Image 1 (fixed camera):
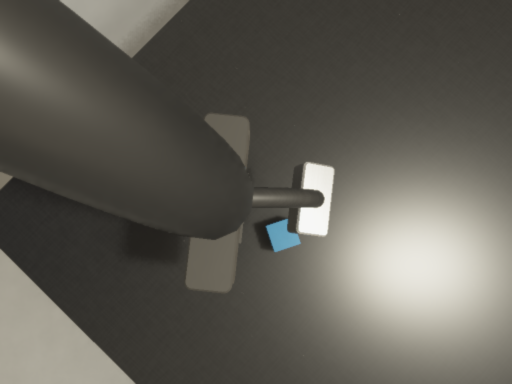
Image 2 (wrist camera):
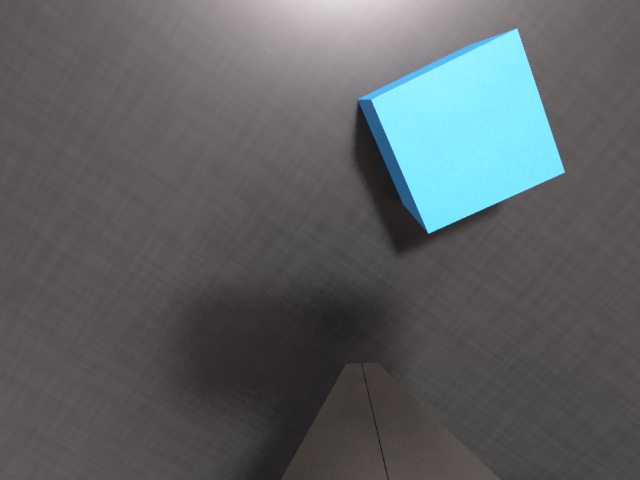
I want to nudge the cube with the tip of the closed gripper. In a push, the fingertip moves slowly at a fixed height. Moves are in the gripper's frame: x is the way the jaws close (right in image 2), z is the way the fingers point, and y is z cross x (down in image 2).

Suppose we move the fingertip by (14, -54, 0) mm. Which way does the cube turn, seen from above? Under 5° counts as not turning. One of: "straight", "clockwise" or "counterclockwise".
clockwise

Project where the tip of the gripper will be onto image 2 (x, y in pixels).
(425, 147)
